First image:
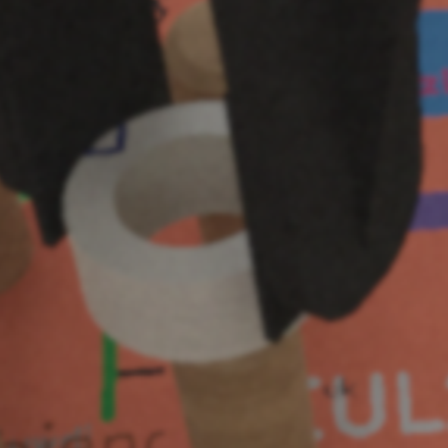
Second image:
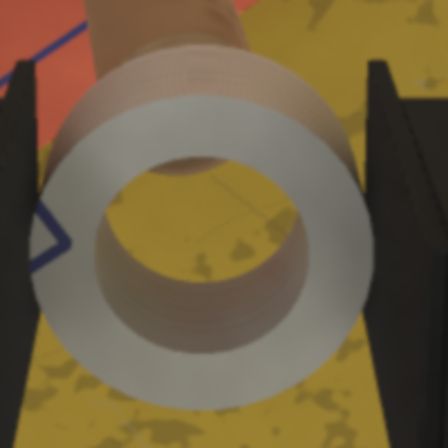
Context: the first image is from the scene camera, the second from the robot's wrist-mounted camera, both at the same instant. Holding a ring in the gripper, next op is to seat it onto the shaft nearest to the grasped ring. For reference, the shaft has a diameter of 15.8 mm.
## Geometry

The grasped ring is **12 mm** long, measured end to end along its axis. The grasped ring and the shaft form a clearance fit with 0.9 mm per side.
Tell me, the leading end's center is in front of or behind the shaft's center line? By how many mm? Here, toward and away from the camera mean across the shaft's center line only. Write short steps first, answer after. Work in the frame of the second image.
The second image: leading end at (201, 192), shaft at (186, 117)
The first image: leading end at (210, 268), shaft at (227, 304)
Let g be the gap along the axis, d the offset away from the second image's camera, and s the offset to the right in the second image
s ≈ -0.4 mm
In the second image it looks 6.8 mm out along the axis: 0.53 g + 0.85 d = 6.8
In the first image it looks 4.3 mm out along the axis: 0.52 g - 0.73 d - 0.43 s = 4.3
Solving: g = 10.2 mm, d = 1.6 mm
Final answer: Behind, 1.6 mm

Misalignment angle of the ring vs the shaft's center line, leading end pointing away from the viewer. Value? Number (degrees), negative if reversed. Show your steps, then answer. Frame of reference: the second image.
If it were straight, the ring would be seen about 35° from end-on
It's seen about 25° from end-on
Its rear end leans 35 - 25 = 10° toward the viewer, so its leading end points away from the viewer
Final answer: 10
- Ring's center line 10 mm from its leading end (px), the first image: (197, 204)
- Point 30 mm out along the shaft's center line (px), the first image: (199, 155)
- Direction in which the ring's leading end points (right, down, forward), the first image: [0.04, 0.73, 0.68]
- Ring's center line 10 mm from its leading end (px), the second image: (201, 244)
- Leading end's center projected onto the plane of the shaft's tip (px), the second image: (186, 132)
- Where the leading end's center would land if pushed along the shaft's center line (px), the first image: (219, 315)

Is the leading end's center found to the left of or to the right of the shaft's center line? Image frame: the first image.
Left

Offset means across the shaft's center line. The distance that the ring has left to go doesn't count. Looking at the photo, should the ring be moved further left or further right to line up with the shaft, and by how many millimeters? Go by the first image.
Further right, 1.2 mm
